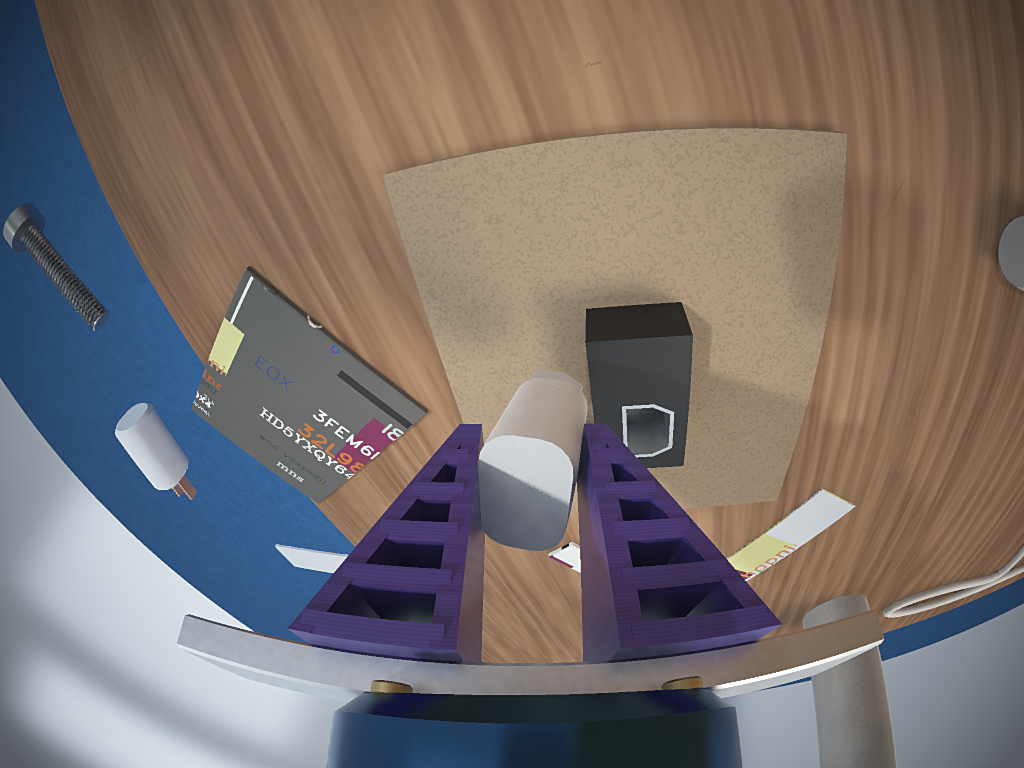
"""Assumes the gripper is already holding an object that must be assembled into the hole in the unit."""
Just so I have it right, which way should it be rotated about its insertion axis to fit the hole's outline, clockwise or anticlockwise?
Anticlockwise

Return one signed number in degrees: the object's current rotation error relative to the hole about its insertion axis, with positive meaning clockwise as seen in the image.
11

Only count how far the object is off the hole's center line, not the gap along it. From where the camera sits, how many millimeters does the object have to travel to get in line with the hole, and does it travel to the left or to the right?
24.4 mm, to the right

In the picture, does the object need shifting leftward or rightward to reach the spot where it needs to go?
It needs shifting rightward.

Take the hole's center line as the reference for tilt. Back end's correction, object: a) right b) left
a

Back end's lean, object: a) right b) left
b

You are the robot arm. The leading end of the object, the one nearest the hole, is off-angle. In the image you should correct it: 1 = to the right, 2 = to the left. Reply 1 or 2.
2

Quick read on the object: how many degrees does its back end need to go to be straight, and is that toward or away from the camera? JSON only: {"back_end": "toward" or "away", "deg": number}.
{"back_end": "away", "deg": 18}

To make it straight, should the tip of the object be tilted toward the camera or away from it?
The tip should be tilted 18° toward the camera.

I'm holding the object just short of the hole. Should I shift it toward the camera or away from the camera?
I should shift it away from the camera.
